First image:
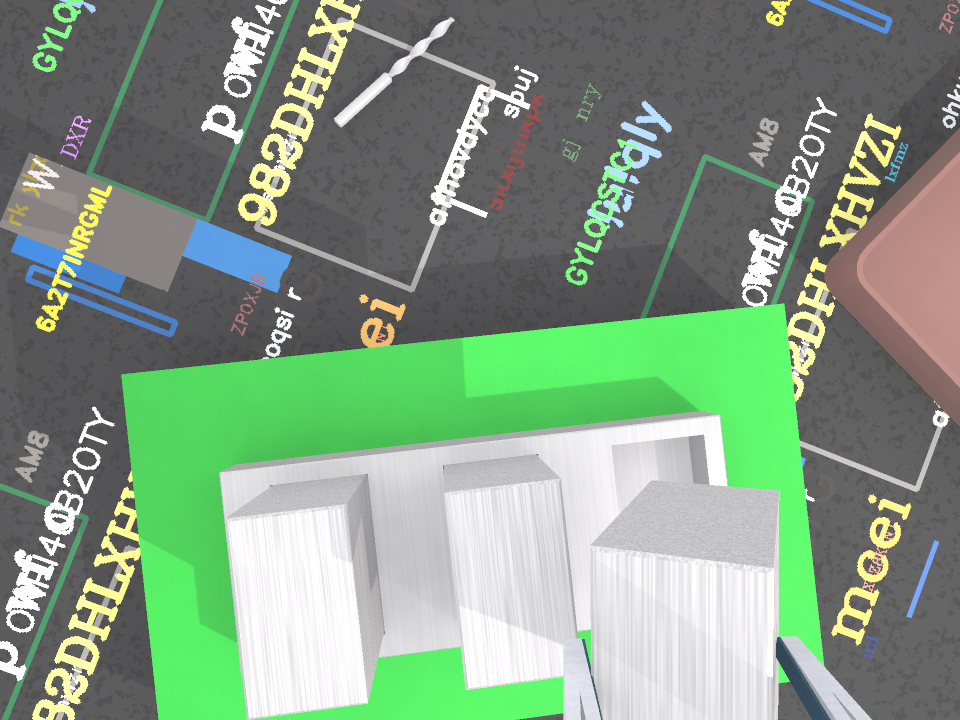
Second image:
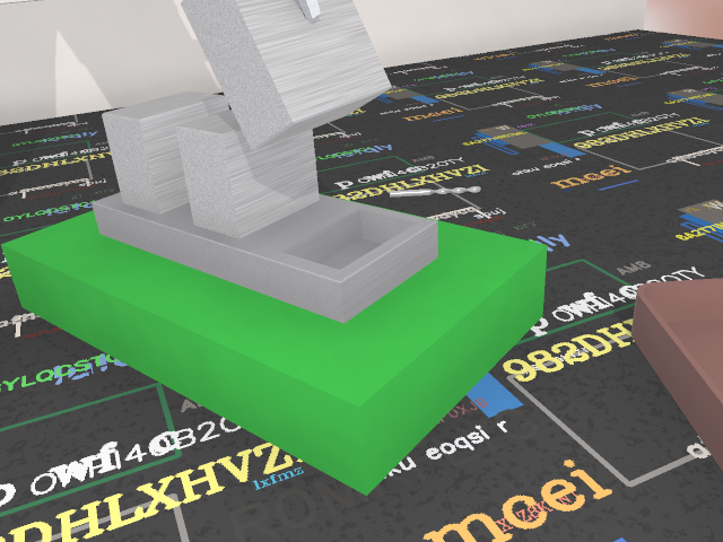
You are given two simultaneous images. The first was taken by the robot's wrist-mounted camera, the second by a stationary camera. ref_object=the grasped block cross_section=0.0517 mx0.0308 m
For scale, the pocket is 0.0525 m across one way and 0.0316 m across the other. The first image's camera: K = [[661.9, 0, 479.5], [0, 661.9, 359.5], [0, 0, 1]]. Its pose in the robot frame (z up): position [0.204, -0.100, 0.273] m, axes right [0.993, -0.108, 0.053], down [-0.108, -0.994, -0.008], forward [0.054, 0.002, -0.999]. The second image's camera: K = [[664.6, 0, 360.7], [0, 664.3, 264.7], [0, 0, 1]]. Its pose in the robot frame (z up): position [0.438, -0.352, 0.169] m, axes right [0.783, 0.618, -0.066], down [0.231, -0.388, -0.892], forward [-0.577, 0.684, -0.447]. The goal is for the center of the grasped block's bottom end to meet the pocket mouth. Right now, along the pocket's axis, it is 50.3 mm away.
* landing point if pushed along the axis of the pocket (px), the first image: (652, 534)
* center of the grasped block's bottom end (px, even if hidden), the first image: (713, 584)
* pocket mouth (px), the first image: (666, 518)
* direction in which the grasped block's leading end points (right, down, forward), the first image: [0.43, -0.04, 0.90]
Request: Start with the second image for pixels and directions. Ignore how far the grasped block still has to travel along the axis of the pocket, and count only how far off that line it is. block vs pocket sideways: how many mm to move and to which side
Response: 7 mm, right
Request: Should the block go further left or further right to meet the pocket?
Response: right
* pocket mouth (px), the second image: (351, 236)
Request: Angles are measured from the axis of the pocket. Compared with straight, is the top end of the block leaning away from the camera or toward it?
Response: Away
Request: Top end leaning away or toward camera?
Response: away
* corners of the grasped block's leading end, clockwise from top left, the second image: (254, 150), (294, 124), (389, 89), (346, 115)
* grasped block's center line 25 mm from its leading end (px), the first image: (701, 623)
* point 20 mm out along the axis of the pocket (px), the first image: (688, 533)
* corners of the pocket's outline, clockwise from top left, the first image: (611, 445), (704, 434), (721, 590), (628, 602)
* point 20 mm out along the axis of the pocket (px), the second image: (347, 191)
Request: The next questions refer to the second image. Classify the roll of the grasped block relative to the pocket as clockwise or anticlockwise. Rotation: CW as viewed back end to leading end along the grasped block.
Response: clockwise
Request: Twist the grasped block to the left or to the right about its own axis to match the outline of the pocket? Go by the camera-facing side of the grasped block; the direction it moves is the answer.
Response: right
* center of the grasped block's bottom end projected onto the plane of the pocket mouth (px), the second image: (334, 237)
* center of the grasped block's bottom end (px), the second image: (323, 119)
